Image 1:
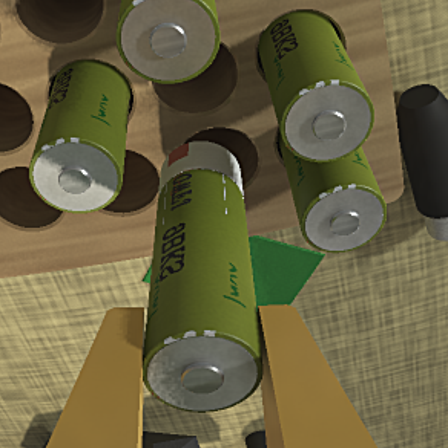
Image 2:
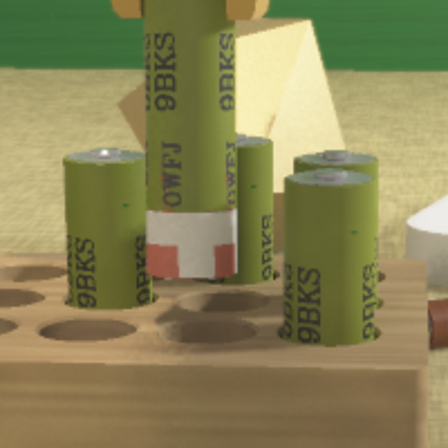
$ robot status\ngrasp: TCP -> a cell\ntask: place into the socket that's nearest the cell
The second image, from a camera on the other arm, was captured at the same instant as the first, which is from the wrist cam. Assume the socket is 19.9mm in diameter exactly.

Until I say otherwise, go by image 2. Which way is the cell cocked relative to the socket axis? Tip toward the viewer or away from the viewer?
toward
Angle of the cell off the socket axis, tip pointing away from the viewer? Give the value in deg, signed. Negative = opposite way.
-6.7
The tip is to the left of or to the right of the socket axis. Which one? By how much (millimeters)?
left, 3.0 mm
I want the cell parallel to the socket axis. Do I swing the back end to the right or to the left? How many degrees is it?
left, 0.6 deg
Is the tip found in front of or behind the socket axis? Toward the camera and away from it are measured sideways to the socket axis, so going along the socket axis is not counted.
behind
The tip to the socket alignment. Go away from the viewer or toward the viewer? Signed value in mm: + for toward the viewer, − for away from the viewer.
+5.2
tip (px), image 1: (200, 175)
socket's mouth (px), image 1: (217, 163)
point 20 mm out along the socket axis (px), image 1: (223, 213)
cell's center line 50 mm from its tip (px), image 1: (202, 314)
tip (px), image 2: (192, 274)
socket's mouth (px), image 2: (207, 330)
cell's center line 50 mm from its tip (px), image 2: (190, 26)
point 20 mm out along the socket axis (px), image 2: (206, 233)
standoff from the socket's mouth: 10.4 mm
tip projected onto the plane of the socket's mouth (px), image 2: (192, 323)
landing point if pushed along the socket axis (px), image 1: (198, 151)
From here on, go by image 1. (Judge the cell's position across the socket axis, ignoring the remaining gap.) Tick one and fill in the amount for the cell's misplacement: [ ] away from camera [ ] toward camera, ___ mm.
Toward camera, 4.1 mm
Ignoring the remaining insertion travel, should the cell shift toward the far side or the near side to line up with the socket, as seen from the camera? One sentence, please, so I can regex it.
It should shift toward the far side.
